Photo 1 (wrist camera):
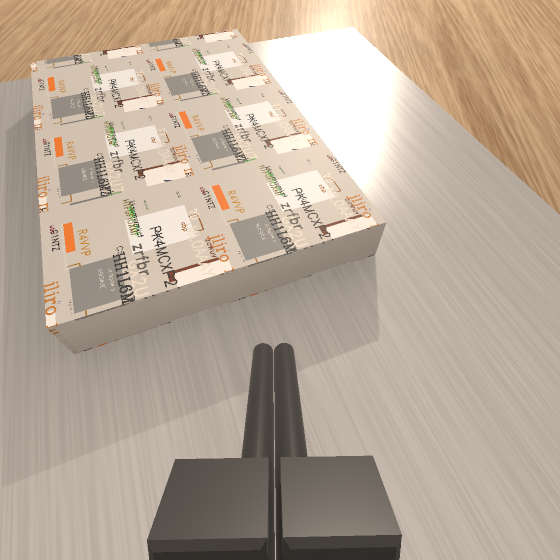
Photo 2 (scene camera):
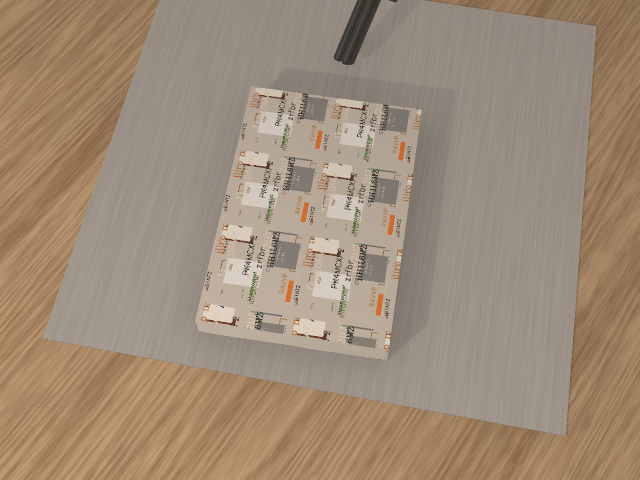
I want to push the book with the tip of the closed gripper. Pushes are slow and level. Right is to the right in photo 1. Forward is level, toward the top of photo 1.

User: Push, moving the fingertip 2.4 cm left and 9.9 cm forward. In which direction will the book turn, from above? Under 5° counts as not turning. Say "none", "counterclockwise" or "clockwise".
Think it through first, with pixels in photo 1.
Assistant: The push goes from (273, 368) to (227, 180).
In photo 1, it goes mostly up.
The center of mass is at (178, 145). Projected to the push's height, it's at (177, 138).
The push's line passes right of the center of mass.
Pushing up, right of the center of mass, turns it counterclockwise.
Answer: counterclockwise

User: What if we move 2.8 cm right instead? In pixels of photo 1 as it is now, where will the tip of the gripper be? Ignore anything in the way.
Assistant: (353, 369)
